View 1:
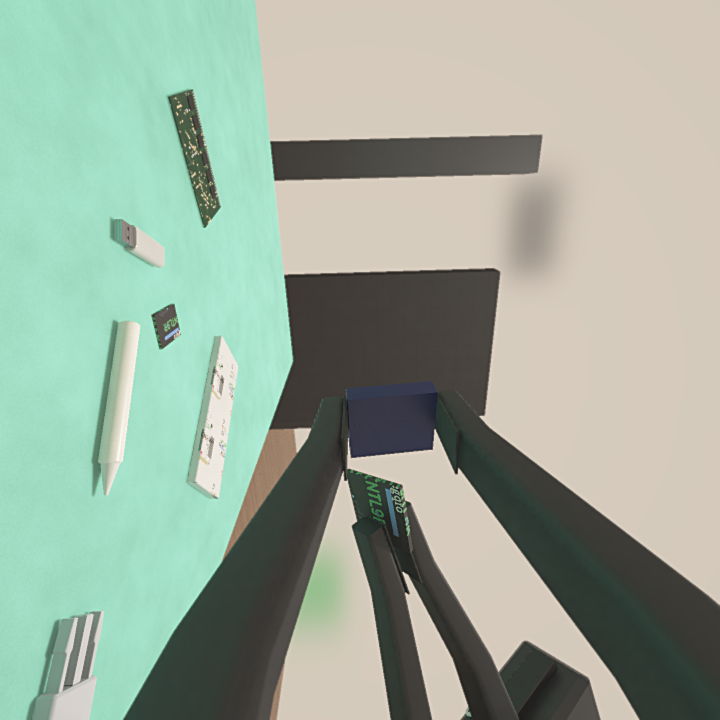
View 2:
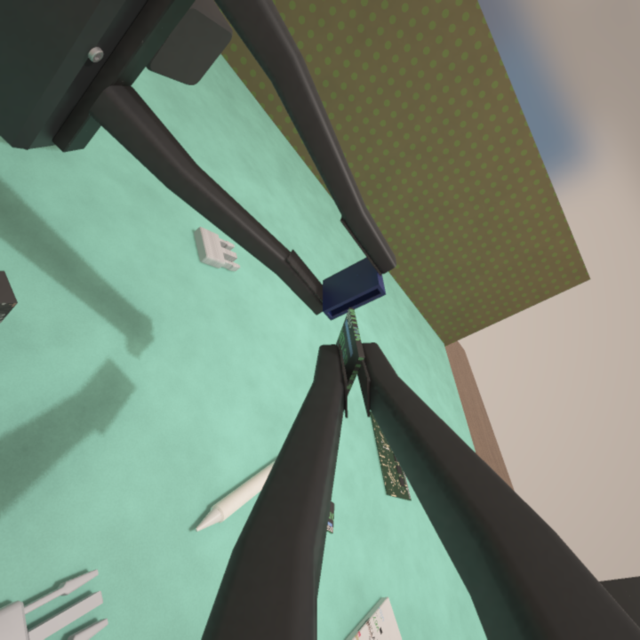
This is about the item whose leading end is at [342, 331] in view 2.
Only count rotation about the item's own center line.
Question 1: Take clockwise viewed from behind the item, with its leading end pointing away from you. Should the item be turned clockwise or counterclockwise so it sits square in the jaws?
counterclockwise
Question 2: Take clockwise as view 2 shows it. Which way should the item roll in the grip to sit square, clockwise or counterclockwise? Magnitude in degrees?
counterclockwise, 18 degrees
